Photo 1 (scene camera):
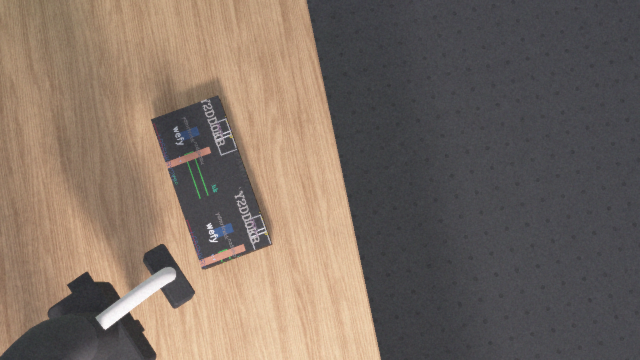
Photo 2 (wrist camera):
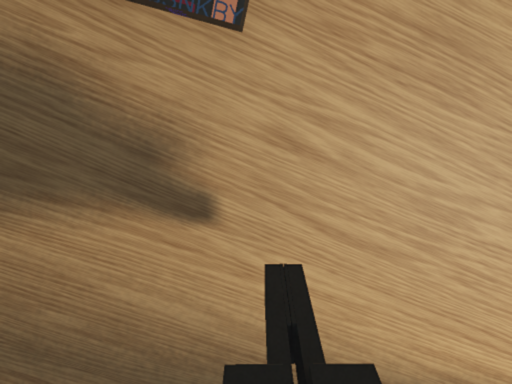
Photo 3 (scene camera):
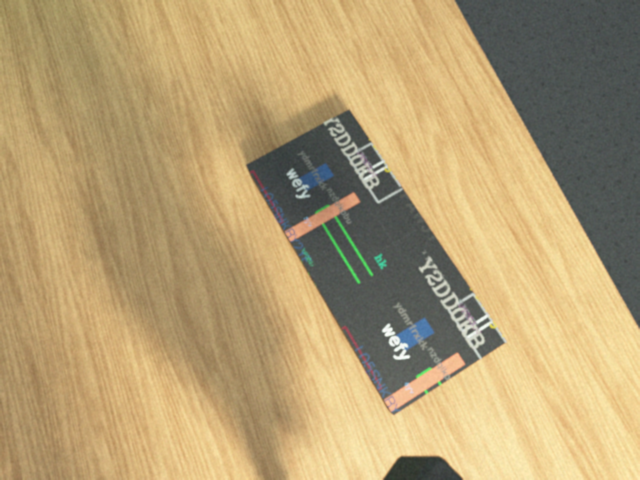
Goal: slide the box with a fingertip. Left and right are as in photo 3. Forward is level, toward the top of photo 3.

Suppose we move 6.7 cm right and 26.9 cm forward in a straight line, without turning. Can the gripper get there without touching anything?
Yes
